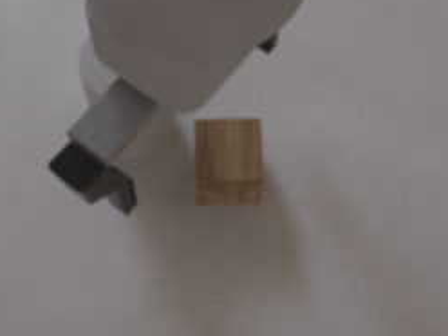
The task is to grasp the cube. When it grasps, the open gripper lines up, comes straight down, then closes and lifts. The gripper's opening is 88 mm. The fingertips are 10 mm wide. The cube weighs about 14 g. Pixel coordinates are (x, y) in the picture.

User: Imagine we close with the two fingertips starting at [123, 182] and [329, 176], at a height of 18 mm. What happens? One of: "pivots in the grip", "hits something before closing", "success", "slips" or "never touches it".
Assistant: success
